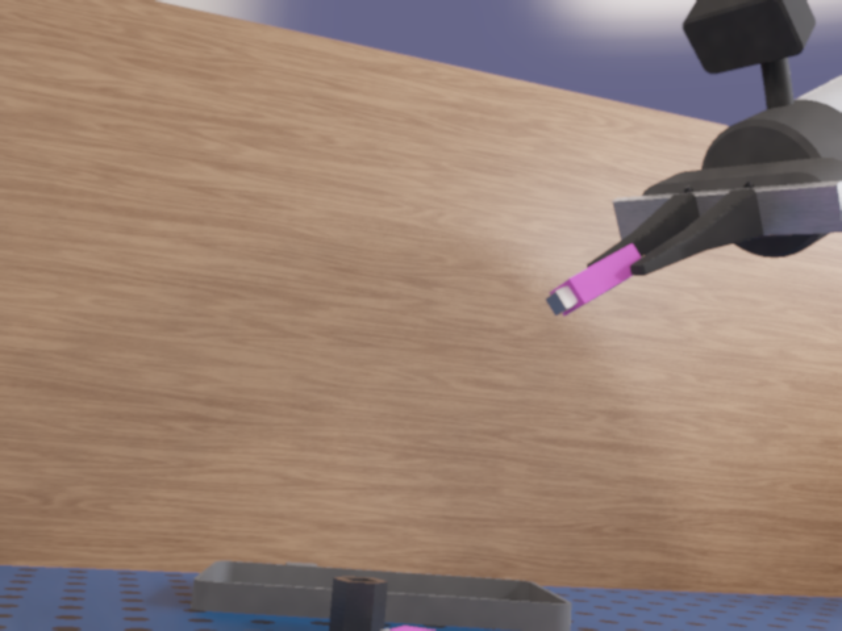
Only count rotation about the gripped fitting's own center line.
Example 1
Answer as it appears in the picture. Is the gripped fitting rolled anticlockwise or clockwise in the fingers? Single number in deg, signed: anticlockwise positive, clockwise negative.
26
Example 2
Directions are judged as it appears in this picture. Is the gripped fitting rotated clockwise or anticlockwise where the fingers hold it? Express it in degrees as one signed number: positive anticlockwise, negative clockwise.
26
